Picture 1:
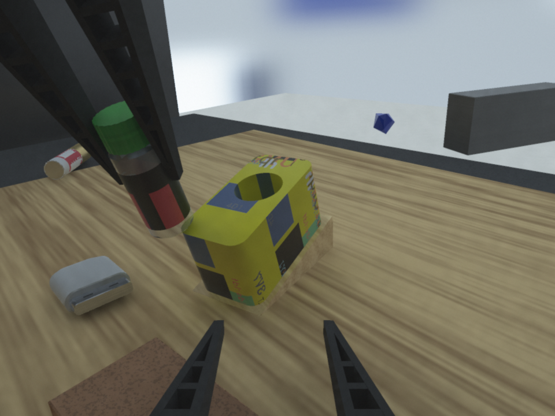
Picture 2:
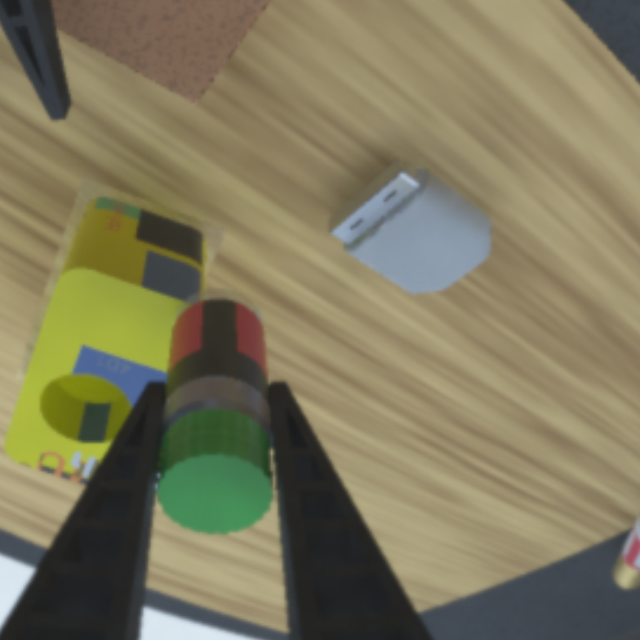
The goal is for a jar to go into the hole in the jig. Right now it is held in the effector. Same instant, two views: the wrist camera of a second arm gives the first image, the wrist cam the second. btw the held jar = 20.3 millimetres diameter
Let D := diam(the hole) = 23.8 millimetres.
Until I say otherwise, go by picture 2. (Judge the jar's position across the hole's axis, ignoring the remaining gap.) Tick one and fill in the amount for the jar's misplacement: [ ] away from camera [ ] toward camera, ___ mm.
Toward camera, 33.3 mm
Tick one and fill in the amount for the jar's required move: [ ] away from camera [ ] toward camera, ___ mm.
Away from camera, 33.3 mm
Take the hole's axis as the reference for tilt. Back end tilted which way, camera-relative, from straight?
Toward the camera.
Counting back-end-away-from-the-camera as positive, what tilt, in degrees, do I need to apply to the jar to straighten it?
3 degrees
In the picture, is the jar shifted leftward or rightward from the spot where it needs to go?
It's shifted rightward.
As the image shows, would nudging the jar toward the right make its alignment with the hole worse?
Yes
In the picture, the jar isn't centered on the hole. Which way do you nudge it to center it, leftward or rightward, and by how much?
Leftward, 28.5 mm
